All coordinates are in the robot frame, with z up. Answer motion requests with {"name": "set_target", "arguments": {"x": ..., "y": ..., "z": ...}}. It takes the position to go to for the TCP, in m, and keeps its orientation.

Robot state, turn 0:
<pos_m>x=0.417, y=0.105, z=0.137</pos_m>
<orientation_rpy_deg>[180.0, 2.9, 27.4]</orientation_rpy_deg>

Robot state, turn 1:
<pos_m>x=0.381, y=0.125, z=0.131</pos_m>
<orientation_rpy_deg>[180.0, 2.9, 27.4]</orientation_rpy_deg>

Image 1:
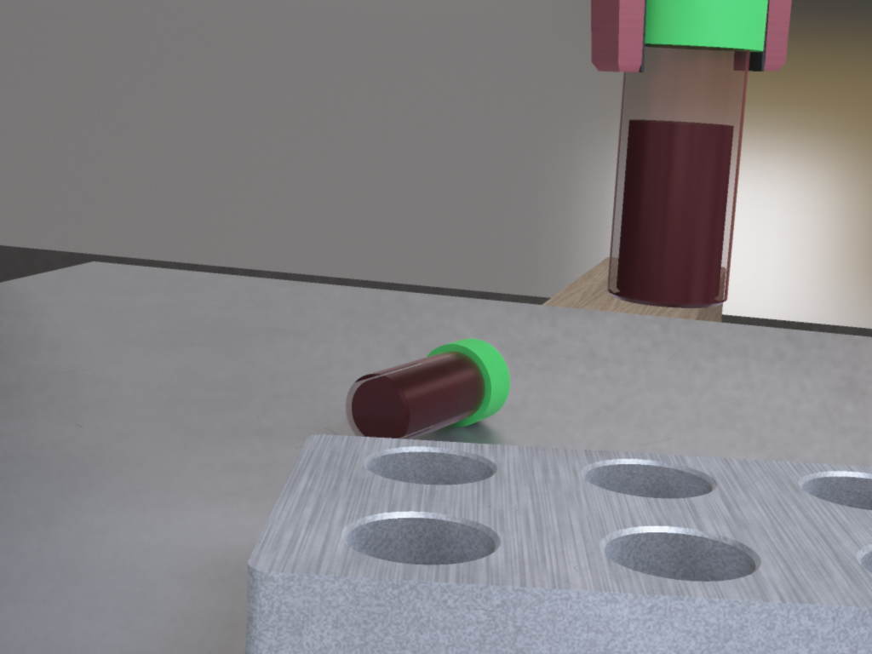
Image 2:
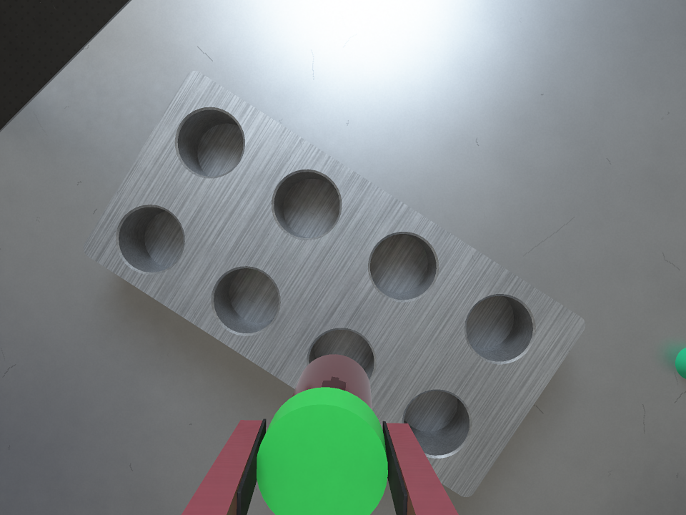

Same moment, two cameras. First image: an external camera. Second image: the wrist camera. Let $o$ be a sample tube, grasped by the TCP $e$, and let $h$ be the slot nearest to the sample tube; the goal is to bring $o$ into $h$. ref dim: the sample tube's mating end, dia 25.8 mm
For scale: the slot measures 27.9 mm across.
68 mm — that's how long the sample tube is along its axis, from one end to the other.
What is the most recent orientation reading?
[180.0, 2.9, 27.4]
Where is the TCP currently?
x=0.381, y=0.125, z=0.131
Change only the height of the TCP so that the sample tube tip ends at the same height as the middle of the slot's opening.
{"name": "set_target", "arguments": {"x": 0.381, "y": 0.125, "z": 0.091}}
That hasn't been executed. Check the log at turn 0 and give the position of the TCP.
x=0.417, y=0.105, z=0.137
